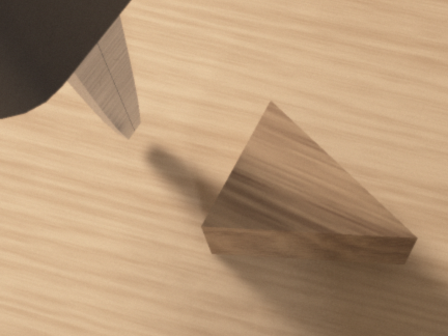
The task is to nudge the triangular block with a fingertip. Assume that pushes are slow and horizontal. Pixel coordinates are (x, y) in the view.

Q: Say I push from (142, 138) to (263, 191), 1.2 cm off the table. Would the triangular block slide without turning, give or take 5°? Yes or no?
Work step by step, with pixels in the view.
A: In the view, it goes mostly right.
The center of mass is at (295, 202).
The push's line passes through the center of mass.
Pushing right, through the center of mass, slides it with almost no turn.
Answer: Yes
